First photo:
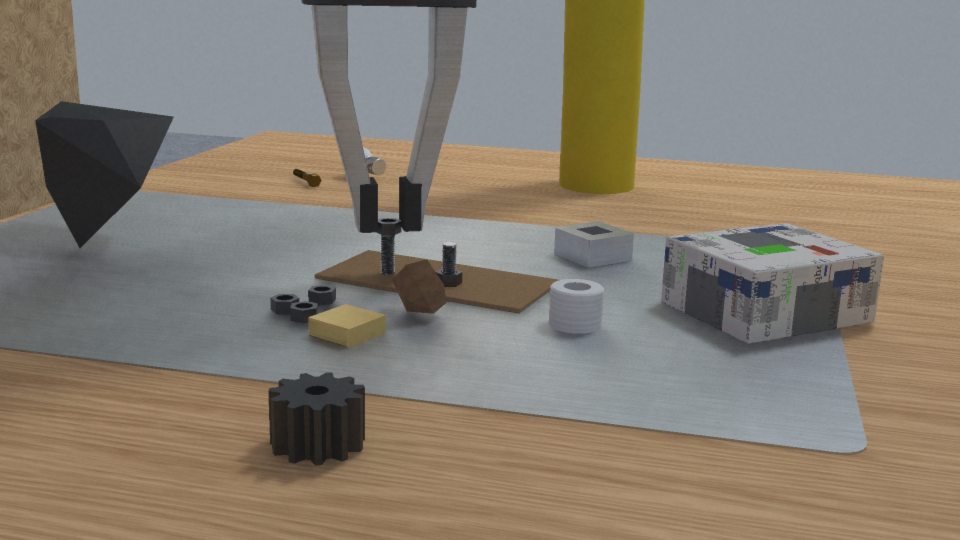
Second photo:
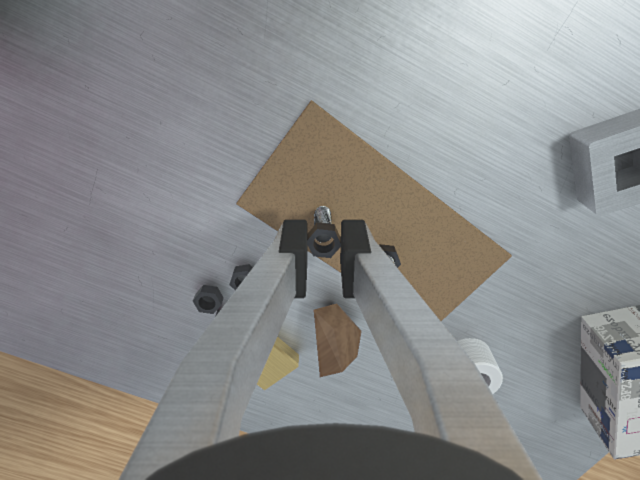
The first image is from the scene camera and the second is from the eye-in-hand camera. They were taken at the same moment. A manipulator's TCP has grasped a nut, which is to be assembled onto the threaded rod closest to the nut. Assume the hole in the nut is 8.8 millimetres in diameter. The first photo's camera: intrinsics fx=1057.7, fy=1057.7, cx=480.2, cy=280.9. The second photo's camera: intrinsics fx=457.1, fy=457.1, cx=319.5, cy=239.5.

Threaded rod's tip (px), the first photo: (387, 234)
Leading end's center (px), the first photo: (388, 232)
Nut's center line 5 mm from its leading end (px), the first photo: (388, 223)
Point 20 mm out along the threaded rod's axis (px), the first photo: (387, 199)
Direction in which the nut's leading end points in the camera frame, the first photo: [-0.03, 0.96, 0.29]
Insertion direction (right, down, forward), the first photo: [-0.03, 0.96, 0.29]
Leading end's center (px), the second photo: (323, 236)
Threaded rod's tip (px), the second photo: (323, 234)
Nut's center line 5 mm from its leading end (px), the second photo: (323, 241)
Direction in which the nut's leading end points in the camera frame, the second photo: [0.00, -0.46, 0.89]
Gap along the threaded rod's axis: 1.3 mm
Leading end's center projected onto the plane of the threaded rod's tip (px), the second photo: (323, 235)
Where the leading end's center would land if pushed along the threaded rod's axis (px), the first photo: (388, 234)
